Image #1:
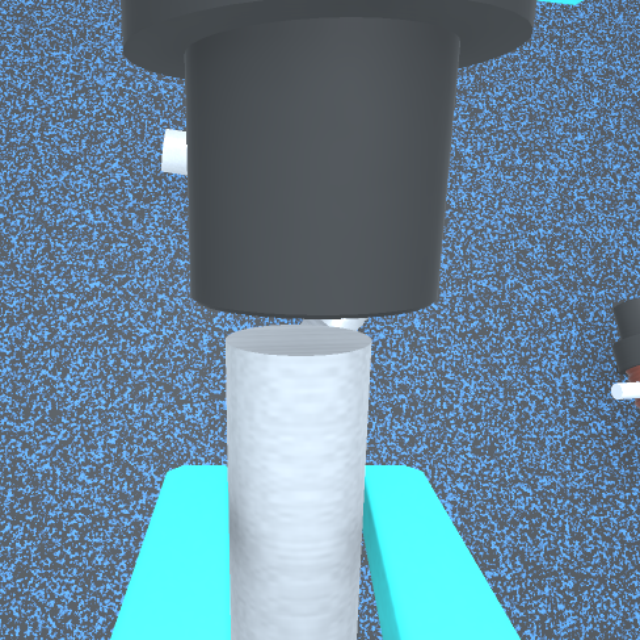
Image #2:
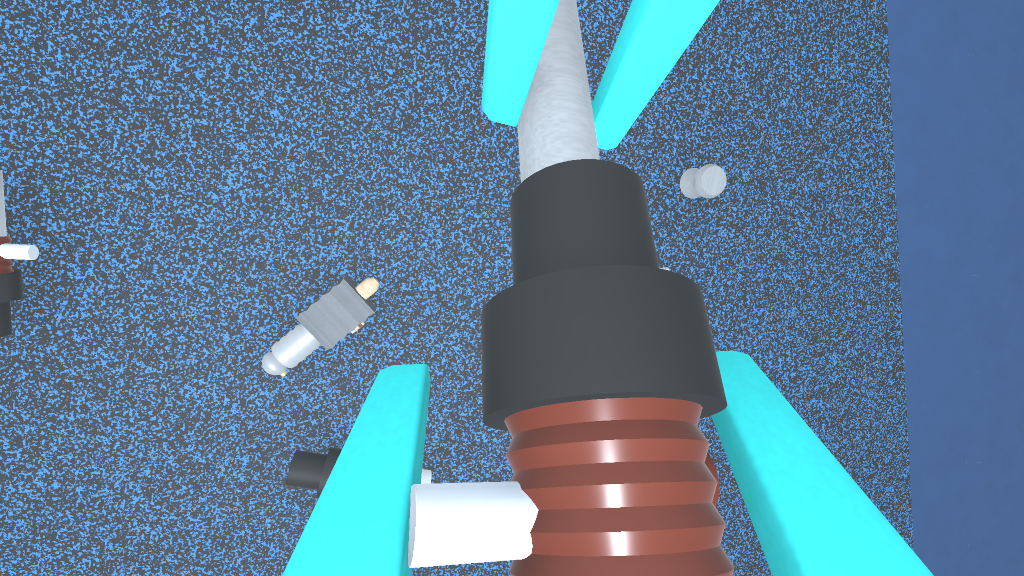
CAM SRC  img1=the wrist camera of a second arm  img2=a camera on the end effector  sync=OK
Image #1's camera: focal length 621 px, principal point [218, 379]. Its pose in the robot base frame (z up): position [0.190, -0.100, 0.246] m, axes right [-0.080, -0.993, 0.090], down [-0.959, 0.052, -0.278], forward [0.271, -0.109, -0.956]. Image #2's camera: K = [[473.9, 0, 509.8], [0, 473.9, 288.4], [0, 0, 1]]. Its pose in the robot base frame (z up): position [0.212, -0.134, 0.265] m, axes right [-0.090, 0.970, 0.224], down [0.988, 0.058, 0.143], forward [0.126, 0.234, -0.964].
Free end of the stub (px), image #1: [297, 338]
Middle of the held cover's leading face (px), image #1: [310, 297]
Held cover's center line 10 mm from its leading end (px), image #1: [314, 150]
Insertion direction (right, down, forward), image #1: [0.02, 0.96, 0.28]
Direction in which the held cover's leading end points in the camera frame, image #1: [0.01, 0.96, 0.28]
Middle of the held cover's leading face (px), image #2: [576, 201]
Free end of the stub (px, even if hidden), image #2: [562, 193]
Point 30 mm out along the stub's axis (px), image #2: [585, 408]
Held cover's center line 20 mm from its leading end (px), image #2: [592, 347]
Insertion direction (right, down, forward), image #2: [-0.04, -0.91, 0.40]
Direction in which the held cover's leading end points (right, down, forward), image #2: [-0.04, -0.91, 0.41]
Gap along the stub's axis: 4 mm
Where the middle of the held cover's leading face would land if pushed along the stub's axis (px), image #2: [573, 176]
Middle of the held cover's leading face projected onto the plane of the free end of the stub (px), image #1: [309, 349]

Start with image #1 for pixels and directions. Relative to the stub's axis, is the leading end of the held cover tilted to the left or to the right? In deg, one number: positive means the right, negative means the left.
-1

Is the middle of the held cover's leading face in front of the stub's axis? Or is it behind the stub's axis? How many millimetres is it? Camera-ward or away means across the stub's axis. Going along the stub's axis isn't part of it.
4 mm in front
